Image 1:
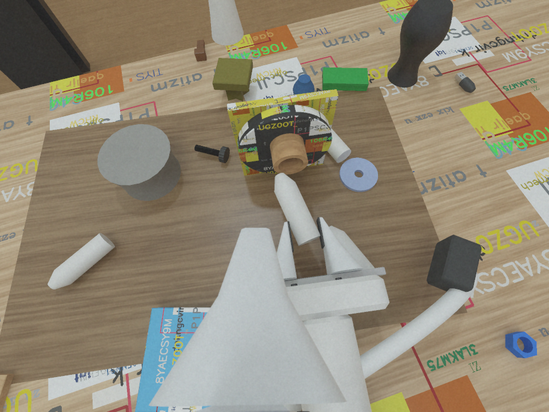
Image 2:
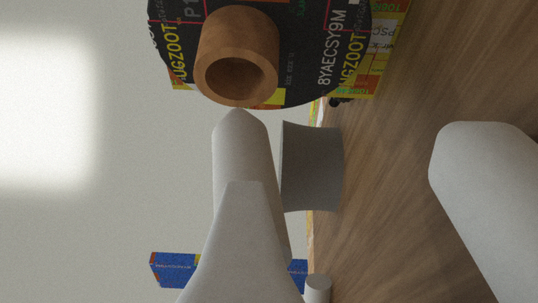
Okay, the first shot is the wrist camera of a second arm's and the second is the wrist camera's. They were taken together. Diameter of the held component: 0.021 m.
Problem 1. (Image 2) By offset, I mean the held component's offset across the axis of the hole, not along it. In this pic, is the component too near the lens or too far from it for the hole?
Too far
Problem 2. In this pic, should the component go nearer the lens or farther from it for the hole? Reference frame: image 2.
Nearer
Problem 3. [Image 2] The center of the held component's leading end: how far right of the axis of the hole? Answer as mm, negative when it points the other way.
2.4
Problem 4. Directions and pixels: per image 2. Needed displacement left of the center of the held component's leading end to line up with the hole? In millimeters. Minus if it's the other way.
2.4
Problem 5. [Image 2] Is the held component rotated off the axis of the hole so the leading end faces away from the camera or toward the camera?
away
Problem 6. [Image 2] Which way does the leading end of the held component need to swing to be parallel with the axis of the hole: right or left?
right
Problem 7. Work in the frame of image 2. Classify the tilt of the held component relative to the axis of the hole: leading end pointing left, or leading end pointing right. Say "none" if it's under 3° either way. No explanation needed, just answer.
left
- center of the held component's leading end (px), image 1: (279, 175)
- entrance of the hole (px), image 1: (290, 165)
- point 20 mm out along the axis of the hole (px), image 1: (294, 184)
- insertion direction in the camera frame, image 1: [-0.14, -0.90, 0.41]
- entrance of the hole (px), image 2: (235, 80)
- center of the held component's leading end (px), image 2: (237, 116)
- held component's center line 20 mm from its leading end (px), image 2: (241, 150)
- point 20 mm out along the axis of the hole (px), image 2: (230, 121)
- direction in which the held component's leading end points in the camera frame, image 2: [-0.13, -0.67, 0.73]
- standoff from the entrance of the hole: 8.3 mm
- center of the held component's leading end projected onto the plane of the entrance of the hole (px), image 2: (239, 100)
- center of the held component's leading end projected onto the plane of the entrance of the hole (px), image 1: (278, 167)
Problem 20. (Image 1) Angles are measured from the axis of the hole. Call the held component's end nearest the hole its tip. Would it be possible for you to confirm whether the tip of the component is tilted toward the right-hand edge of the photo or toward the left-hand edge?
It is tilted toward the left-hand edge.
